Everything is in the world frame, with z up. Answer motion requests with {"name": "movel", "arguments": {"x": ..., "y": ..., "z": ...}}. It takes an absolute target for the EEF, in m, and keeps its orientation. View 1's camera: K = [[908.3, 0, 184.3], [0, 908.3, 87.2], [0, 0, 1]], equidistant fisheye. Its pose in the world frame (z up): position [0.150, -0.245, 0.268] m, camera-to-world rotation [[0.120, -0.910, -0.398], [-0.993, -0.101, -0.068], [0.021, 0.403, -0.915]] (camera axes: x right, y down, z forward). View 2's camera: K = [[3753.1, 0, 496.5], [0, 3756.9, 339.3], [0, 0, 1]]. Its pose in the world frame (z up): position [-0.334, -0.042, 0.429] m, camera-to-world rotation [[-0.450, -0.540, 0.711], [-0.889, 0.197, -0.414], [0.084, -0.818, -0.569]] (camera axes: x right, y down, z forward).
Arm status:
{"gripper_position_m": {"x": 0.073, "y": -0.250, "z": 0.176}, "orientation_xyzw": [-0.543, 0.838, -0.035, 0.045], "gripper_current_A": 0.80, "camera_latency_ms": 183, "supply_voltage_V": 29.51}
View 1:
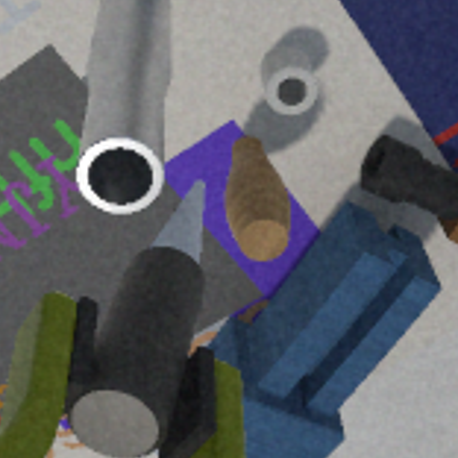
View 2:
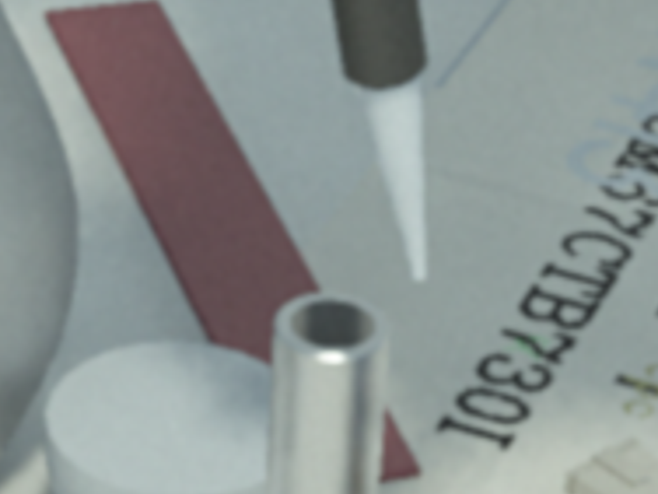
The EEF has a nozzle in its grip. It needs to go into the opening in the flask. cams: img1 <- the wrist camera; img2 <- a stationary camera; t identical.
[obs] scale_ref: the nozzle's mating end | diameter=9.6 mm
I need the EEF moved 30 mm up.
{"name": "movel", "arguments": {"x": 0.073, "y": -0.250, "z": 0.206}}
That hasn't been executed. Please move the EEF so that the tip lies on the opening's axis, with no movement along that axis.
{"name": "movel", "arguments": {"x": 0.071, "y": -0.235, "z": 0.176}}
